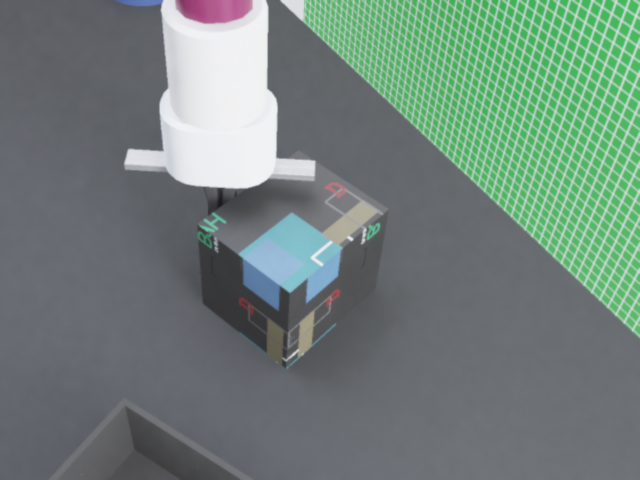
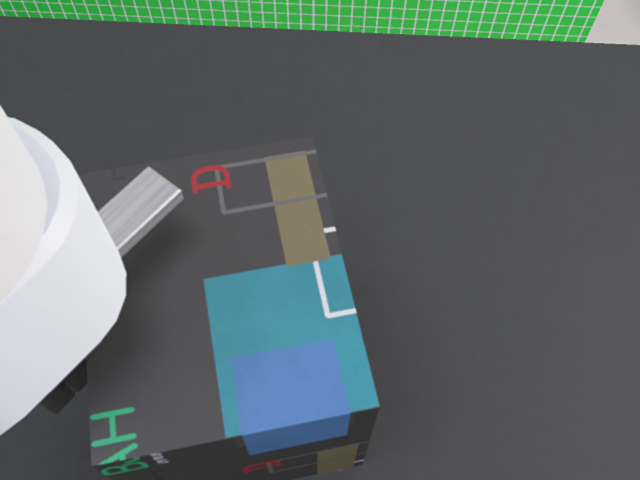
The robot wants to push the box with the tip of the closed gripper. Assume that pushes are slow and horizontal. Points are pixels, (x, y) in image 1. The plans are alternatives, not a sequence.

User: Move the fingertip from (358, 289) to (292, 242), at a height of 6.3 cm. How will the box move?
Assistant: It slides along with almost no turn.

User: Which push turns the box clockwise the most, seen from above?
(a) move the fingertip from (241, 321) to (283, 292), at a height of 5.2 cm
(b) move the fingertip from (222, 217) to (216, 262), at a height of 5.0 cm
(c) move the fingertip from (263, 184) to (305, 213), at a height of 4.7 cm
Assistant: (c)

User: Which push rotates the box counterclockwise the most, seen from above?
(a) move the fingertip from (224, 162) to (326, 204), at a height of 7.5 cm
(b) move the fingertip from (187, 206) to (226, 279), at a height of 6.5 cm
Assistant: (b)
